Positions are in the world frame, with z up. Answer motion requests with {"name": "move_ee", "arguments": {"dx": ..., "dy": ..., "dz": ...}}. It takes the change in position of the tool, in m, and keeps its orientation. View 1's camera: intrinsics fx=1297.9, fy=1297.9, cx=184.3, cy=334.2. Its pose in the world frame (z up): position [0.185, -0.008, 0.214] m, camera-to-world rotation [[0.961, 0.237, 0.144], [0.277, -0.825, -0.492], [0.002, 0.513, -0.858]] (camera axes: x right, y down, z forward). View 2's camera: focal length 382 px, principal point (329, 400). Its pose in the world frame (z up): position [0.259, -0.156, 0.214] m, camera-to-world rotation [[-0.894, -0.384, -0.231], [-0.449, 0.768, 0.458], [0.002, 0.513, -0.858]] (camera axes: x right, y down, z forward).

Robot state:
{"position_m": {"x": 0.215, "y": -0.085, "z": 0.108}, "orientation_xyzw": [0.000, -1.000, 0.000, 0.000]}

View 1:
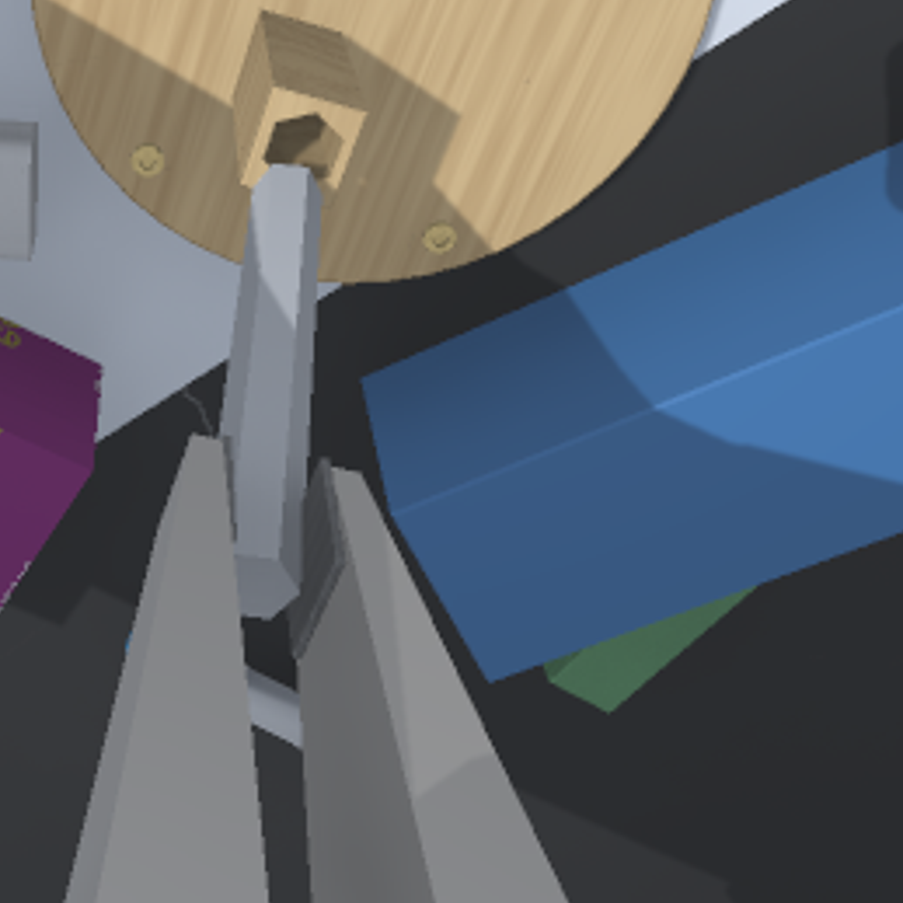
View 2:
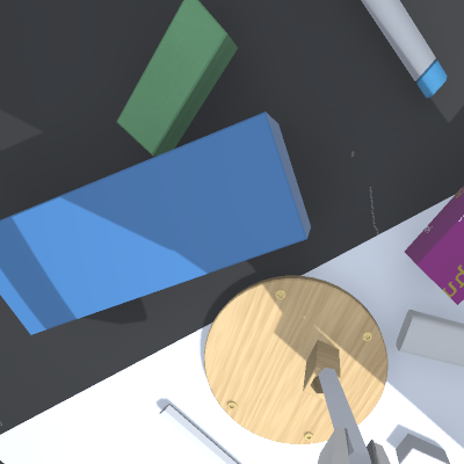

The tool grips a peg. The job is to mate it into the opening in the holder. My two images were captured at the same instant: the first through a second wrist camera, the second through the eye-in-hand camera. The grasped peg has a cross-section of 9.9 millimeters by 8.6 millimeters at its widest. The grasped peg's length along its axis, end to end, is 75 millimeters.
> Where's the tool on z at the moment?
0.108
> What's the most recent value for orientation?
[0.000, -1.000, 0.000, 0.000]
